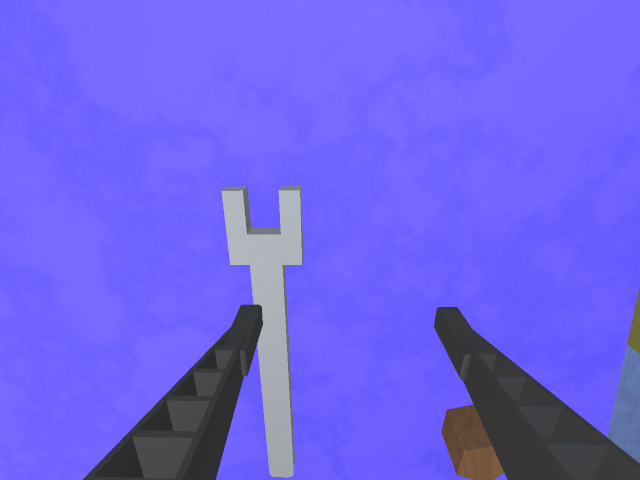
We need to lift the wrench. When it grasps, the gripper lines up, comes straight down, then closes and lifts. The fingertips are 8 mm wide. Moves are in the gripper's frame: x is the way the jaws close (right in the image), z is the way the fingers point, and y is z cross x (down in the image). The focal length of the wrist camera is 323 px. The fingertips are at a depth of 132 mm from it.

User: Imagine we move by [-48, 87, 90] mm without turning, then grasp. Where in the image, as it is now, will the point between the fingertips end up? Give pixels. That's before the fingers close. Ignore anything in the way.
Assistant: [273, 343]

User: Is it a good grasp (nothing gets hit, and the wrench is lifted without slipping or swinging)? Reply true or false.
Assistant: true

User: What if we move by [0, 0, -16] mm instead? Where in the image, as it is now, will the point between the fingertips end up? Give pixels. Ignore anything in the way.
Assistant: [351, 341]

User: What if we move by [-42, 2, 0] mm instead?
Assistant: [244, 319]
